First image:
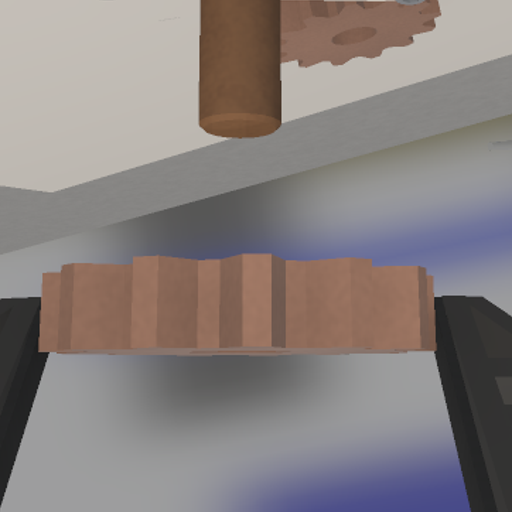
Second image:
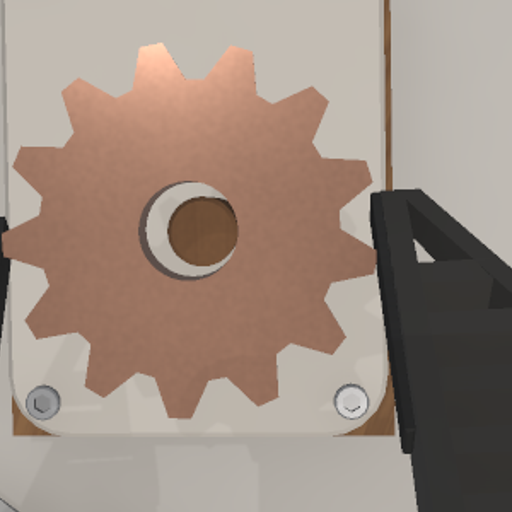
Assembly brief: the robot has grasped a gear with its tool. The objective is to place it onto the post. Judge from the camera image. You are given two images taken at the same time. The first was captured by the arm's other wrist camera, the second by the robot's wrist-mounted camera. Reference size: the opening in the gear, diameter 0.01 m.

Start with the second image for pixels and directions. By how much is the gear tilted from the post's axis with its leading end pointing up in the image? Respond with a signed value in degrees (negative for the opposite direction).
0.0

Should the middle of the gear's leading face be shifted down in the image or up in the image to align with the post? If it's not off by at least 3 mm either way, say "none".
none

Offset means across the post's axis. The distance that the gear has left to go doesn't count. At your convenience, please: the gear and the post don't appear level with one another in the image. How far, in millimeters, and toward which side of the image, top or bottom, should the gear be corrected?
Toward the bottom, 0.6 mm

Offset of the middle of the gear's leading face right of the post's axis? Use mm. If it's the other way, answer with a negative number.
-0.1

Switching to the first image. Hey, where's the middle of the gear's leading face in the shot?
(239, 277)

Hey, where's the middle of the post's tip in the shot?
(239, 129)

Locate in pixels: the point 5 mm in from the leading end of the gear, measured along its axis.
(239, 329)

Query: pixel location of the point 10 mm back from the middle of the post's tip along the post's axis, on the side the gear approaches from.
(239, 227)

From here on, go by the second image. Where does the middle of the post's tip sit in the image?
(202, 231)

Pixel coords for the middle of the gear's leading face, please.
(192, 229)

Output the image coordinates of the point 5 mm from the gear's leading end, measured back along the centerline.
(189, 230)

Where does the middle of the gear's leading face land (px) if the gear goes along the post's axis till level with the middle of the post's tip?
(201, 226)

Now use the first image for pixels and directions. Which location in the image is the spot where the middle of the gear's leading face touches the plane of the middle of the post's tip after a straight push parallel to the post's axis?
(240, 130)
